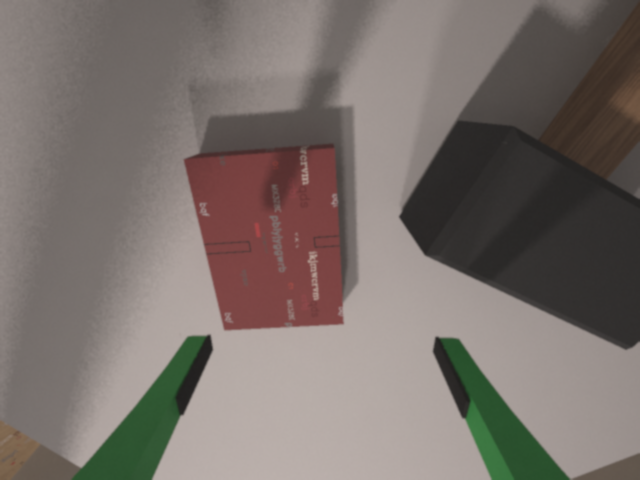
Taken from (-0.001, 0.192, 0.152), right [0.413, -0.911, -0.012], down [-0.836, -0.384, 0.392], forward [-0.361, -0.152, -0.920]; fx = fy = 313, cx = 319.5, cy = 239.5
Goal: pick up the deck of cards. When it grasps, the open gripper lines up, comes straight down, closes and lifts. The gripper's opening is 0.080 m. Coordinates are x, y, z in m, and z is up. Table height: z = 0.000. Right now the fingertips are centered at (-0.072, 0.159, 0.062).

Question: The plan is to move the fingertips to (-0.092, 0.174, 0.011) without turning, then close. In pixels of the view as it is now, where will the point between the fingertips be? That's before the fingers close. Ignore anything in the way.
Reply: (282, 293)

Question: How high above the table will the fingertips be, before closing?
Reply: 0.011 m

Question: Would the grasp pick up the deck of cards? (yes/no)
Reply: yes

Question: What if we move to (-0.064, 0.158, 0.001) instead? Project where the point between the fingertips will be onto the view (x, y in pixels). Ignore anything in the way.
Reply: (331, 253)

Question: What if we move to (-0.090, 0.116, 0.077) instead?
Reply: (411, 447)

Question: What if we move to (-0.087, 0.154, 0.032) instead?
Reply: (320, 324)

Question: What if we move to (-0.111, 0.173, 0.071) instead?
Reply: (246, 421)

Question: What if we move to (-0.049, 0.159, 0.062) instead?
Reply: (352, 292)

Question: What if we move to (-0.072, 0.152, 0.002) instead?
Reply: (336, 270)
